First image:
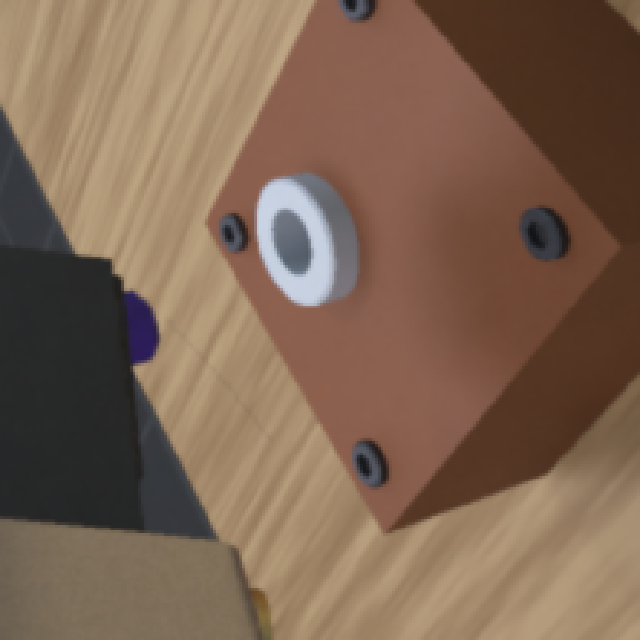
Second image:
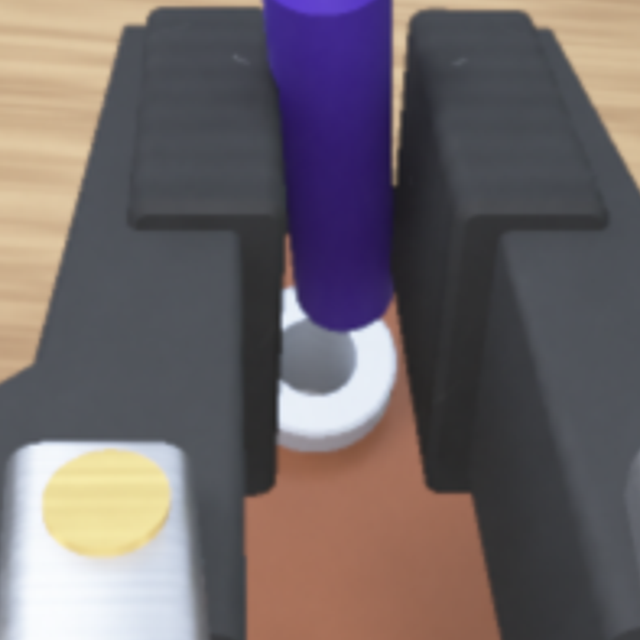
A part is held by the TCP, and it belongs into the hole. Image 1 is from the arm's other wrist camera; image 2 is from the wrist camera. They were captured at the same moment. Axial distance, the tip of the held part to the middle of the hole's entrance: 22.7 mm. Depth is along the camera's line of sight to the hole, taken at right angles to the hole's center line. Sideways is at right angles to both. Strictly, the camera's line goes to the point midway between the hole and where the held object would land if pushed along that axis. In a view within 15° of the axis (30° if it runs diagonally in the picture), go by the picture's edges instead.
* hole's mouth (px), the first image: [291, 242]
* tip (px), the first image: [148, 323]
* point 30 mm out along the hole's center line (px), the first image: [60, 296]
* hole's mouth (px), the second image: [315, 356]
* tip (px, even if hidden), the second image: [344, 295]
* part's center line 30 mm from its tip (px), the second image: [329, 25]
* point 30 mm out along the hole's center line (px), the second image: [341, 171]
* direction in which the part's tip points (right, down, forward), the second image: [0.05, 0.63, 0.78]
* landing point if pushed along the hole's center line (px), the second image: [323, 420]
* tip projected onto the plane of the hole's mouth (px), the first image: [322, 278]
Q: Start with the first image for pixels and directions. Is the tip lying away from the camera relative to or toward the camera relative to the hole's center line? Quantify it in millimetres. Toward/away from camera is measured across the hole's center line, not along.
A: toward, 3.8 mm
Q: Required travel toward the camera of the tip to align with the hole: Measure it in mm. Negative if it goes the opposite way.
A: -3.8
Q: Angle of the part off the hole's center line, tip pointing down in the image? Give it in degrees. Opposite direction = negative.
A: -2
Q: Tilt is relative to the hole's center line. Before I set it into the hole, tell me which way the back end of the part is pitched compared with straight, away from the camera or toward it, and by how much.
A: Away from the camera by 6°
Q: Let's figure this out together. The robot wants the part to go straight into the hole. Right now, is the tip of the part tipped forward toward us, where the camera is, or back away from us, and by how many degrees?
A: Forward toward us, 6 degrees.
